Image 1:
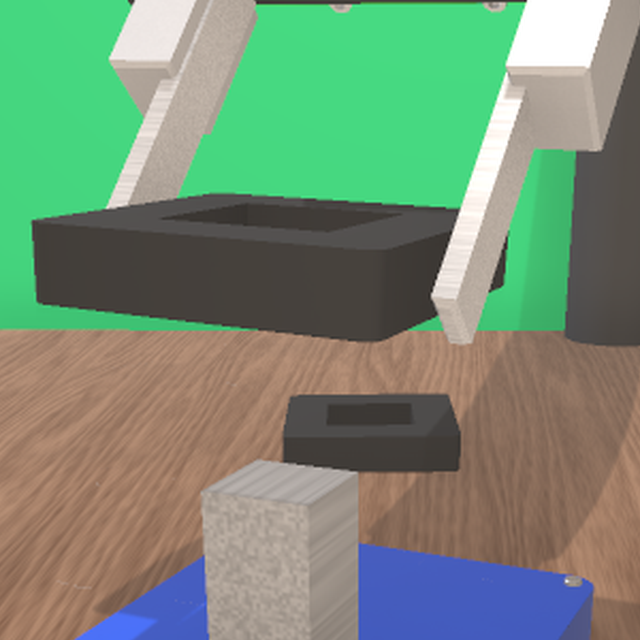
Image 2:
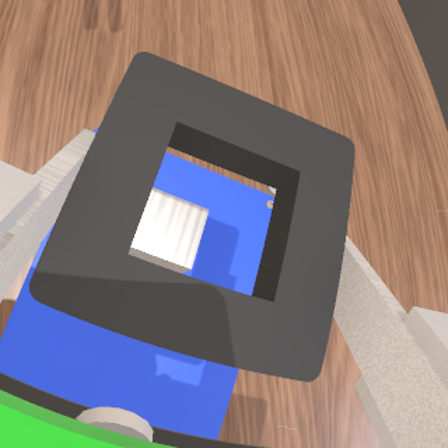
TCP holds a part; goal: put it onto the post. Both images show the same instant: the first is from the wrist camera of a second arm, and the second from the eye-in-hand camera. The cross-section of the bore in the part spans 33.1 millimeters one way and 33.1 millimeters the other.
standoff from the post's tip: 33.8 mm
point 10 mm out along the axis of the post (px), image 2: (179, 220)
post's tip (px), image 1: (280, 481)
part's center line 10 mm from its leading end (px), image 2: (218, 214)
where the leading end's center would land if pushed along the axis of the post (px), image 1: (287, 470)
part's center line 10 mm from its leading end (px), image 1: (283, 237)

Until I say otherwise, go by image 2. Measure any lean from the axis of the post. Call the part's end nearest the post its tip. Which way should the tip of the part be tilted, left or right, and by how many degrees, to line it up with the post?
Left, 2 degrees

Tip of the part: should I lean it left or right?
Left.
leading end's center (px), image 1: (282, 293)
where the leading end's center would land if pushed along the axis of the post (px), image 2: (170, 247)

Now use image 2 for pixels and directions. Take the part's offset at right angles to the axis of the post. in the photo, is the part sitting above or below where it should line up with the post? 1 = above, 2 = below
2

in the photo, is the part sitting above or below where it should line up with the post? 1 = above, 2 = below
2
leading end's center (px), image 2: (205, 224)
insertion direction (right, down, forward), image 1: [0.03, 0.93, 0.38]
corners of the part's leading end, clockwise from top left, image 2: (130, 77), (330, 160), (288, 378), (31, 298)
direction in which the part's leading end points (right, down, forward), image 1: [-0.02, 0.92, 0.39]
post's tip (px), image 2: (170, 227)
